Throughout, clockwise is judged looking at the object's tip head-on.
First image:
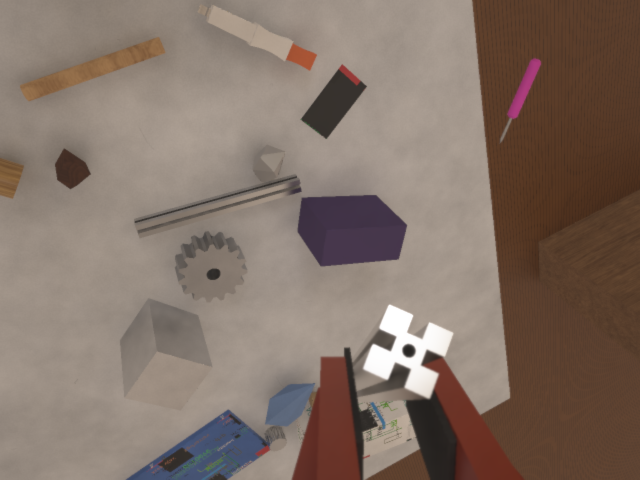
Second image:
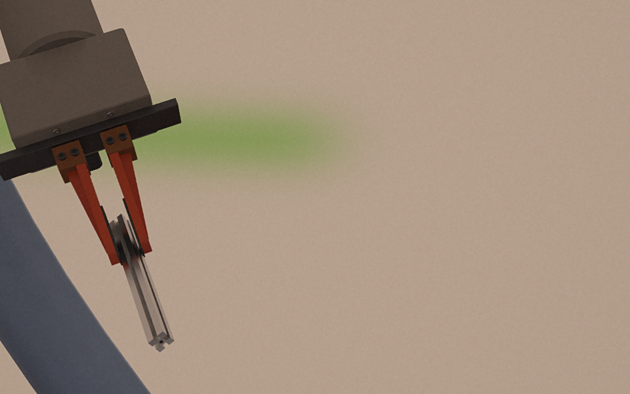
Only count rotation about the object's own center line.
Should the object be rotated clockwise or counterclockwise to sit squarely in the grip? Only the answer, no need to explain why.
Clockwise
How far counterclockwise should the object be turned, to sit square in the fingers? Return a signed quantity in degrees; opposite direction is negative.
-24
